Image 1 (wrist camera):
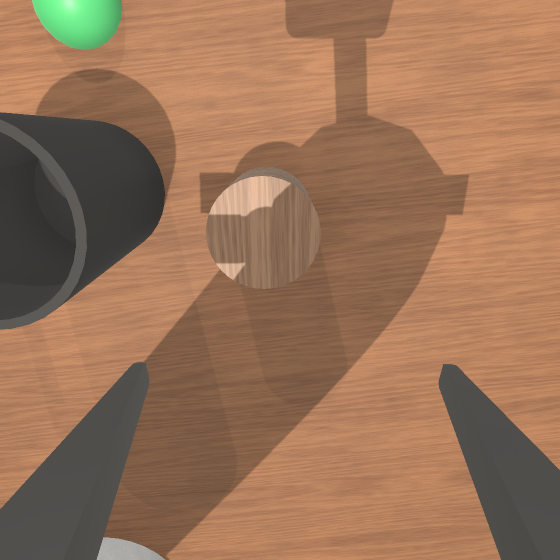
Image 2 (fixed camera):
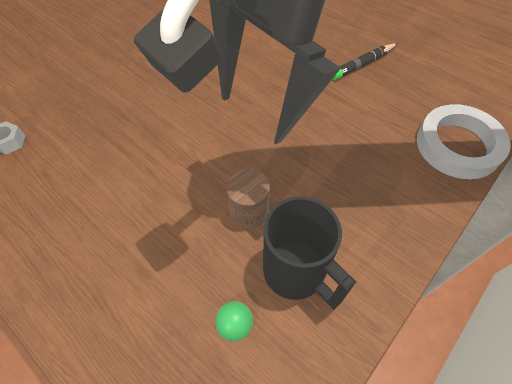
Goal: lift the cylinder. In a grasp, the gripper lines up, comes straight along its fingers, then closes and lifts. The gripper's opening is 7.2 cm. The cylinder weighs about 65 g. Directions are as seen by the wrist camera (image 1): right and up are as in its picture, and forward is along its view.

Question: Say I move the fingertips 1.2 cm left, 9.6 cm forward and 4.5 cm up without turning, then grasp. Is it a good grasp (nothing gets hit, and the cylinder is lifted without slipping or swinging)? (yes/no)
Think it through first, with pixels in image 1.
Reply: Open fingertips: [184, 231] and [340, 232]
Their height above the table: 4.2 cm
Way in: clear.
The fingers overlap it by 1.9 cm from their tips.
Width at the pads: 4.7 cm
Once gripped, the pads press on it head-on.
Weight: about 65 g
Center of mass: [265, 222]
The pads can hold that.
Answer: yes

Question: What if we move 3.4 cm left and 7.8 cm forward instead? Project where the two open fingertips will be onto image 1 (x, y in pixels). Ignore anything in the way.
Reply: [120, 333] and [291, 334]

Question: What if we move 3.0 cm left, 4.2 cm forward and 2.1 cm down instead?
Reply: [97, 409] and [309, 410]
